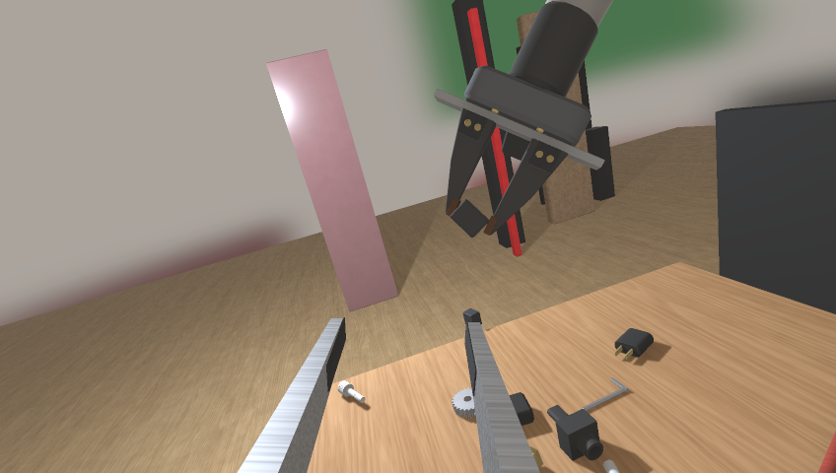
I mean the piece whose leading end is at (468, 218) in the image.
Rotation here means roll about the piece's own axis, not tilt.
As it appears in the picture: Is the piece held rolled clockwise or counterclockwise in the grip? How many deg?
Clockwise, 17°
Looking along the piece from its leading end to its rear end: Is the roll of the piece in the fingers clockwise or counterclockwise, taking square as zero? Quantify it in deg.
Clockwise, 17°
